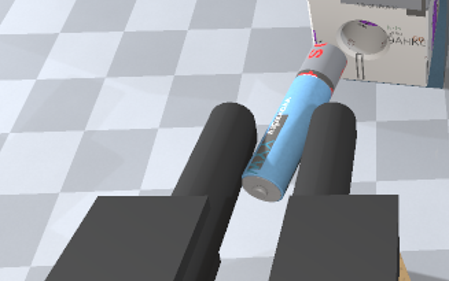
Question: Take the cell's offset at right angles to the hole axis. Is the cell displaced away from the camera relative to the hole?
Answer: Yes

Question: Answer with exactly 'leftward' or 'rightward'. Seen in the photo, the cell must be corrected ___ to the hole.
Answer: rightward

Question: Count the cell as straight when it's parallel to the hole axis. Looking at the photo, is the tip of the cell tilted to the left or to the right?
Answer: To the right.

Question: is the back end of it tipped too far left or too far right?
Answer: left
